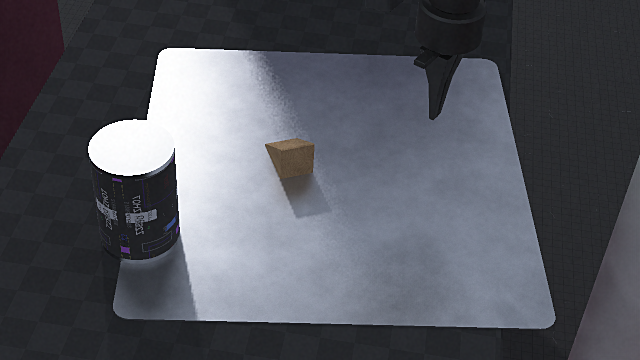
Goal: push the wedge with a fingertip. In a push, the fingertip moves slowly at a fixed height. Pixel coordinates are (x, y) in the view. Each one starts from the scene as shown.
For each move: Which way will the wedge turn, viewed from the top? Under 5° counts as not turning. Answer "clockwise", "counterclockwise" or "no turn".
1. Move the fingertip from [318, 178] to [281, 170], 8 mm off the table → clockwise
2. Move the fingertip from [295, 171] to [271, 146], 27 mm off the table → clockwise
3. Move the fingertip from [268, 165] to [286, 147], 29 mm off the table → counterclockwise
